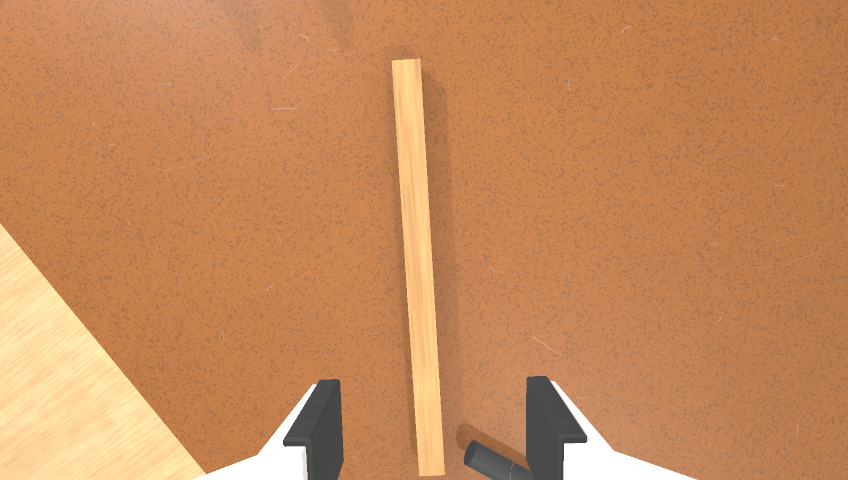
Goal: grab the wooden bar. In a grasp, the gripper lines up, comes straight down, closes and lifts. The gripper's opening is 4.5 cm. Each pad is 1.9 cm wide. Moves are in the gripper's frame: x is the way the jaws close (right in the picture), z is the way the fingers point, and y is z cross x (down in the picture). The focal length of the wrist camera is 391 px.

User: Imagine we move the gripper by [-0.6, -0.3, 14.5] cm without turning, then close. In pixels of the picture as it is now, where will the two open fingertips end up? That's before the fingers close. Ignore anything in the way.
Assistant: [384, 283] and [457, 281]

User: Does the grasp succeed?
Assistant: No

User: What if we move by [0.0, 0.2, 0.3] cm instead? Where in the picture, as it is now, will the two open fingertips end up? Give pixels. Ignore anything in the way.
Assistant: [345, 422] and [522, 420]

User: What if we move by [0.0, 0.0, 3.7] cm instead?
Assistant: [366, 358] and [498, 356]

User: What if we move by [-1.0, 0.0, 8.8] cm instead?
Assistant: [362, 315] and [458, 314]

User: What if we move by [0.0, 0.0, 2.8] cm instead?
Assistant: [362, 370] and [503, 368]
